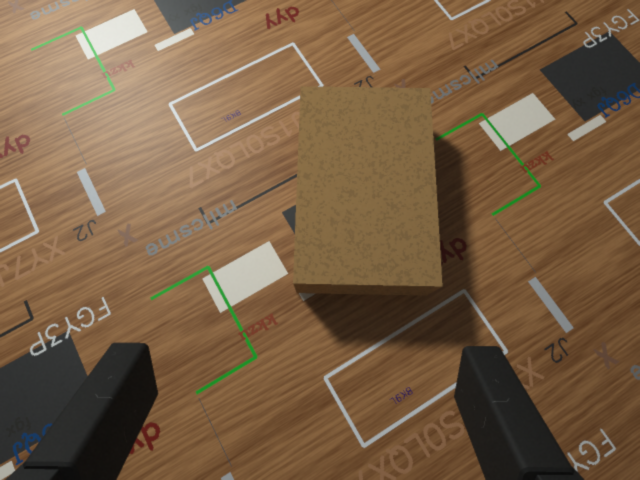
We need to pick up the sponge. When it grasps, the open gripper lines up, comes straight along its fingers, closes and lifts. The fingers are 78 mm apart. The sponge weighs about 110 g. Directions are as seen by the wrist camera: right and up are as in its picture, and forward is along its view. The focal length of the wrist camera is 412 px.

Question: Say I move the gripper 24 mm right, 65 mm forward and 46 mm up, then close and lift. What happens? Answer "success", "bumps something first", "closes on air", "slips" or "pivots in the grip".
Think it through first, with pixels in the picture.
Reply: Open fingertips: (275, 209) and (464, 210)
Their height above the table: 25 mm
Way in: clear.
The fingers overlap it by 6 mm from their tips.
Width at the pads: 58 mm
Once gripped, the pads press on it head-on.
Weight: about 110 g
Center of mass: (363, 190)
The pads can hold that.
Answer: success

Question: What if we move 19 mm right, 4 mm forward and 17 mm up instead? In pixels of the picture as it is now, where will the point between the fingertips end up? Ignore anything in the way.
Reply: (378, 303)

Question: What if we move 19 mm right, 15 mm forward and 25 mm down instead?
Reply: (372, 439)

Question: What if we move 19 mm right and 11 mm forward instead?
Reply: (375, 359)

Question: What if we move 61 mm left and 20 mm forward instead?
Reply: (108, 350)
